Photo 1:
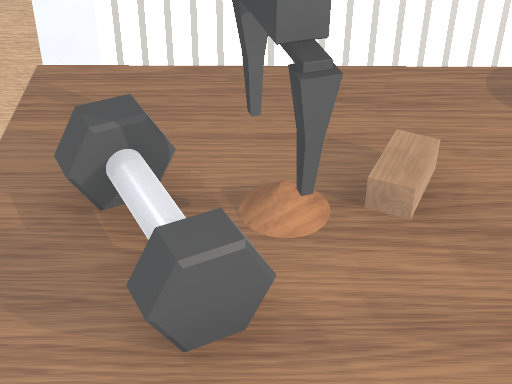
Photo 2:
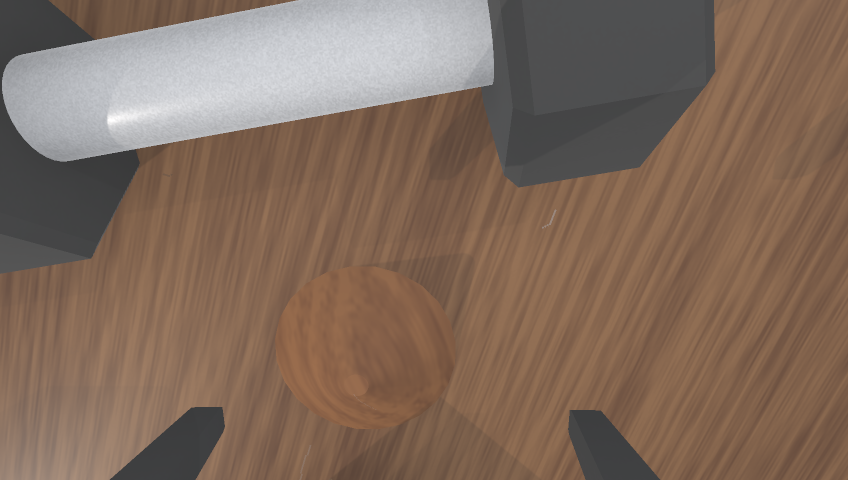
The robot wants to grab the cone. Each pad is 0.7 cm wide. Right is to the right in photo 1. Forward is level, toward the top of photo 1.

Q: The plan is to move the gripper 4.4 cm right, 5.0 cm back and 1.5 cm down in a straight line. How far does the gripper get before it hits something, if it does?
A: All the way
